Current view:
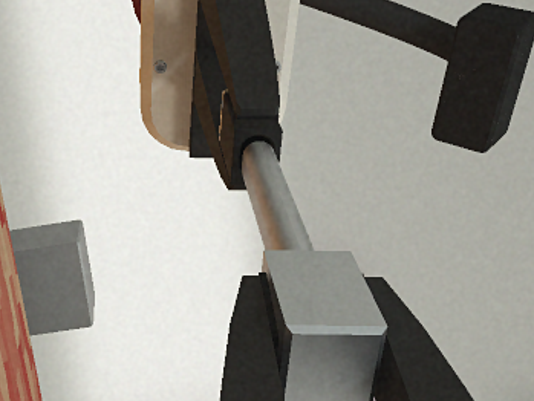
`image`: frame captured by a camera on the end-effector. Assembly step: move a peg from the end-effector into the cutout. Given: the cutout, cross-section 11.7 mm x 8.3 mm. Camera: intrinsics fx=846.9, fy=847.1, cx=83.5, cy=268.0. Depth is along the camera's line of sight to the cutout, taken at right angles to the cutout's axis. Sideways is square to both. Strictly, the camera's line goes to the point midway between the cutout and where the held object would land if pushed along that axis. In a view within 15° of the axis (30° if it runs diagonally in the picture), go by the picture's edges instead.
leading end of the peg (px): x=257, y=162
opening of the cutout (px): x=256, y=157
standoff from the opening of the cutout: 3.0 mm
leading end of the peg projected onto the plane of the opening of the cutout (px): x=256, y=157
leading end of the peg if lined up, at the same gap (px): x=257, y=162
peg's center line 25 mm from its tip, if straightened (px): x=272, y=204
